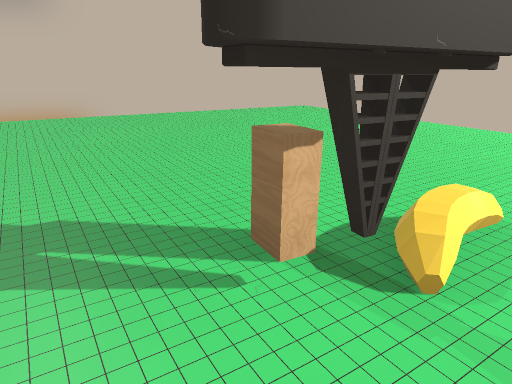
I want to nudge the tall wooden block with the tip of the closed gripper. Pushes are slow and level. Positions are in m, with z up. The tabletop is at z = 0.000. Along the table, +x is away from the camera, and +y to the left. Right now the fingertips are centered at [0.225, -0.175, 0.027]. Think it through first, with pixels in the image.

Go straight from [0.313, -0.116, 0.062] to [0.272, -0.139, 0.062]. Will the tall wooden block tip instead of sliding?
Center of mass: [283, 190]
Path: [239, 123] to [278, 134]
The push is 0.062 m up, and the edge of the base is 0.016 m past the center of mass.
Tipping takes table friction over about 0.3, and most tables have more.
Answer: Yes.
